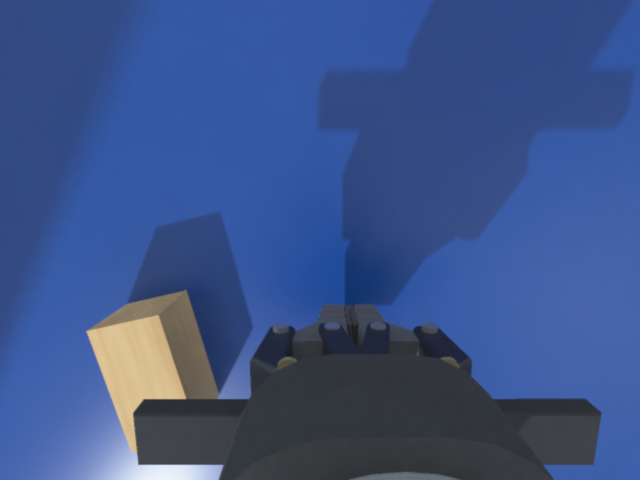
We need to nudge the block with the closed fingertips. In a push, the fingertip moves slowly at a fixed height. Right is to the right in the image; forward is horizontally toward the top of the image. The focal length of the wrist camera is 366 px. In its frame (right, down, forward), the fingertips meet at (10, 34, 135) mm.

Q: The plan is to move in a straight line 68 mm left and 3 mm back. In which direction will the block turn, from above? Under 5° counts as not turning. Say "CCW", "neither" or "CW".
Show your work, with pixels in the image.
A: The push goes from (348, 333) to (163, 341).
In the image, it goes mostly left.
The center of mass is at (160, 366).
The push's line passes above the center of mass.
Pushing left, above the center of mass, turns it counterclockwise.
Answer: CCW
